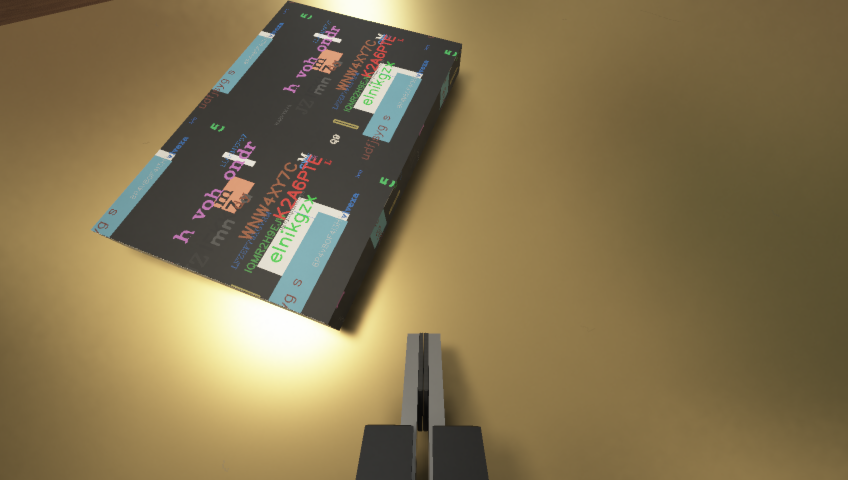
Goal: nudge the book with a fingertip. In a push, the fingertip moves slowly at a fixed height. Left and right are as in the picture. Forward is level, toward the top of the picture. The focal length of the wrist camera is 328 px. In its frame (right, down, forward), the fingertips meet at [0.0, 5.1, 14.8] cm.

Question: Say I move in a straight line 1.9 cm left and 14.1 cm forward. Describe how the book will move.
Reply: It slides, and turns counterclockwise by about 15° (seen from above).

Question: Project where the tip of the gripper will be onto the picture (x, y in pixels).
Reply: [392, 114]

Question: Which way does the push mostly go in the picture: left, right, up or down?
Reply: up
